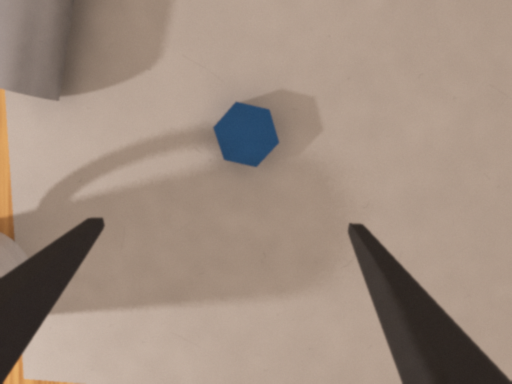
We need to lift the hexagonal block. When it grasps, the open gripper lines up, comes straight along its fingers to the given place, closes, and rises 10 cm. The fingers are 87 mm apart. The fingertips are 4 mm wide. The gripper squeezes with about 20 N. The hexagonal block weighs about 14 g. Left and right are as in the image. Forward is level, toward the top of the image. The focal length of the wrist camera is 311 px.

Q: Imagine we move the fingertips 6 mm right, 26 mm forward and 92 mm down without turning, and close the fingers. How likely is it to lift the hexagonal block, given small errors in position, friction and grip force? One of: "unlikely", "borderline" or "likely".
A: borderline

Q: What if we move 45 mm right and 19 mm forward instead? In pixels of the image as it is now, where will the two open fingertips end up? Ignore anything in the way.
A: [228, 168] and [481, 174]
